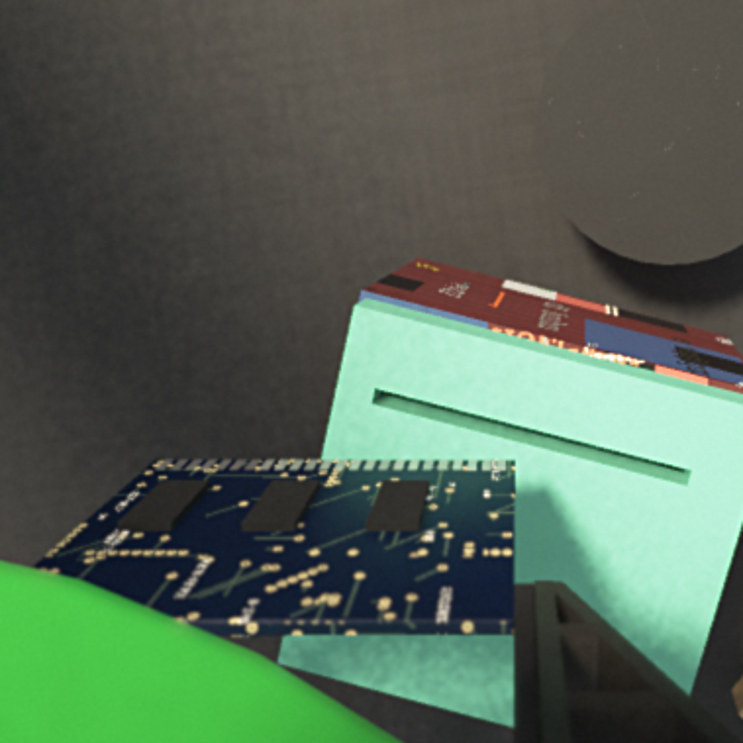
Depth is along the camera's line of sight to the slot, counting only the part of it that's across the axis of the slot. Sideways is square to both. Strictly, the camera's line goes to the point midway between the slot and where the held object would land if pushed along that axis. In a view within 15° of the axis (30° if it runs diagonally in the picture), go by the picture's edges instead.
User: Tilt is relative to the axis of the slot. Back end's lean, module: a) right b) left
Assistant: a

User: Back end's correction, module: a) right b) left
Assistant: b

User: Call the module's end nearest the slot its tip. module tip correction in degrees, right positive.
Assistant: 5

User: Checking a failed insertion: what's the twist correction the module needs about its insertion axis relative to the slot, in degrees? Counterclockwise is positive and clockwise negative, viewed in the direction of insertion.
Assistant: -14°

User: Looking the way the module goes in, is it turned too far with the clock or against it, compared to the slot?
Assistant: Against it

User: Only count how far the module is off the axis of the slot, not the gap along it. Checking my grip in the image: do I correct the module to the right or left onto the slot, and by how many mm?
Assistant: Right, 24 mm

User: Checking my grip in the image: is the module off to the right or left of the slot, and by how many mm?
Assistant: Left, 24 mm

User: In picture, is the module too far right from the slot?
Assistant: No
